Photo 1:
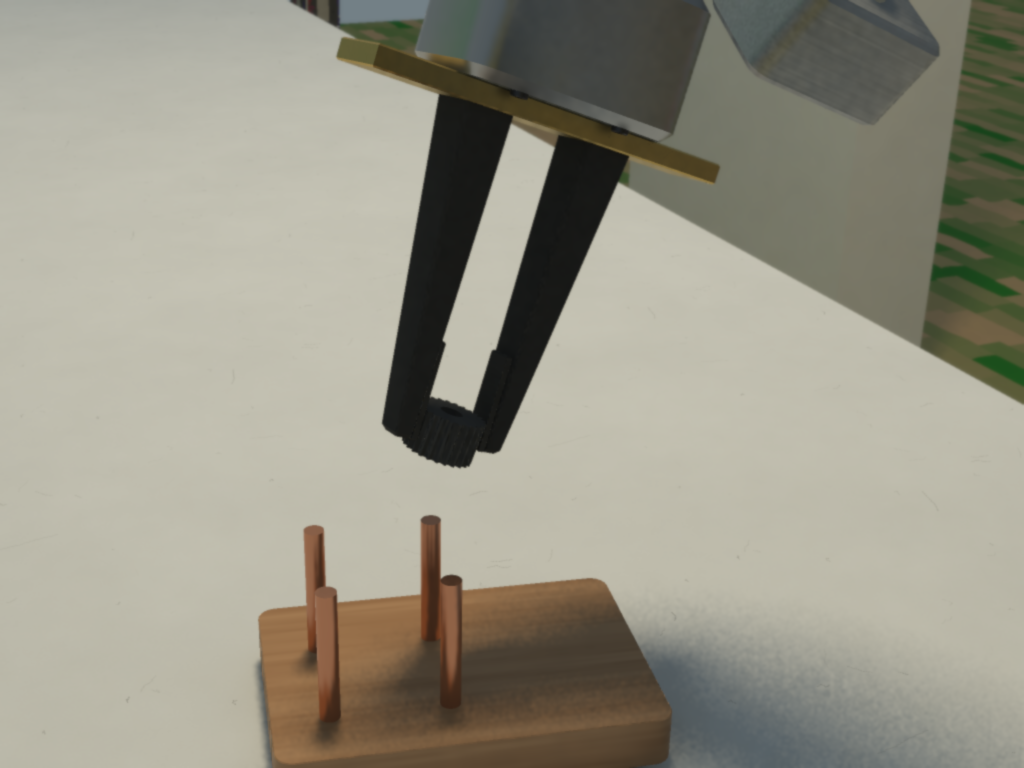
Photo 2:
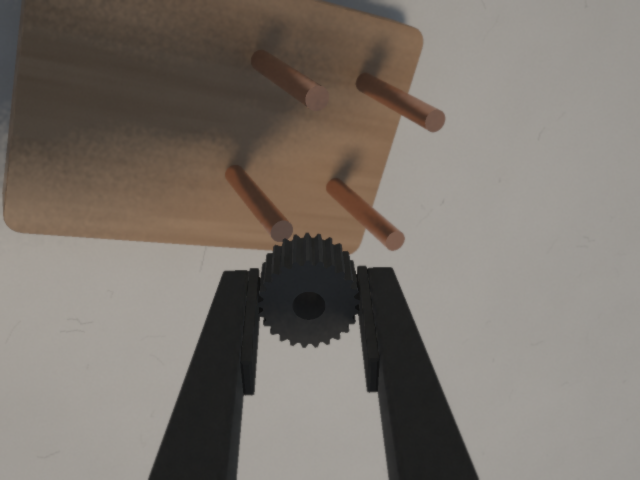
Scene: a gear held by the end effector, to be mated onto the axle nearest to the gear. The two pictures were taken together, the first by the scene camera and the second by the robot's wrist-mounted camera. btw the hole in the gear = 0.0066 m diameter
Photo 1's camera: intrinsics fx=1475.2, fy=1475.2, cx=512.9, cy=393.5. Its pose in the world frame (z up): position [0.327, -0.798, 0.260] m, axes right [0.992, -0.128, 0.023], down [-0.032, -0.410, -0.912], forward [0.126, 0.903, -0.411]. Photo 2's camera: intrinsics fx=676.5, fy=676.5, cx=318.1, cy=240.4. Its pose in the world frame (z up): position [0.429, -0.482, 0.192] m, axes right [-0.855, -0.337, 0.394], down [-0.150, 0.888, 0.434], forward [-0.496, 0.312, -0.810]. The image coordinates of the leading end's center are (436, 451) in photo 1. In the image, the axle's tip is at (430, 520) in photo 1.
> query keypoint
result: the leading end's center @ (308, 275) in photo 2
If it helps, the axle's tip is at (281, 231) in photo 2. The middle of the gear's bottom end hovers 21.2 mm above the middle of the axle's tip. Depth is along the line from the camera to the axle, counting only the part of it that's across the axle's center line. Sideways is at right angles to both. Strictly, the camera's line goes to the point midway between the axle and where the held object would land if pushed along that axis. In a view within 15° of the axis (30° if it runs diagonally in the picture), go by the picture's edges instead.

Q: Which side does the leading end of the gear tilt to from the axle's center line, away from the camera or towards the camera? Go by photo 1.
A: towards
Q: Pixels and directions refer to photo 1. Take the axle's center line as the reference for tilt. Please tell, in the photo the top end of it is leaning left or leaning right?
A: right
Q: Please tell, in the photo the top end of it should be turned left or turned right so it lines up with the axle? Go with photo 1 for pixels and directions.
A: left
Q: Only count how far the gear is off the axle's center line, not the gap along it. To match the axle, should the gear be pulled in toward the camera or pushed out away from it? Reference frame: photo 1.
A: Pulled in
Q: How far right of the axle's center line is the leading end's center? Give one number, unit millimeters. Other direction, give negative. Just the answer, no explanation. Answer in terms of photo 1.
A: 2
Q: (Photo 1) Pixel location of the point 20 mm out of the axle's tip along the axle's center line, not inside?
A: (430, 457)
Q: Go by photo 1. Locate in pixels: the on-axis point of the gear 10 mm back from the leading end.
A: (448, 419)
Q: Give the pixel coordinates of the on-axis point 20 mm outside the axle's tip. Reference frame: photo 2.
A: (313, 270)
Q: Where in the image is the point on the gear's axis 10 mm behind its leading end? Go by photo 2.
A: (308, 299)
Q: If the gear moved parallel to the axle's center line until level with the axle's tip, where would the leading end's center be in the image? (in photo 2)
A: (274, 233)
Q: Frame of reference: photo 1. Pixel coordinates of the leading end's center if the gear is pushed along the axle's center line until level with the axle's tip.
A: (436, 518)
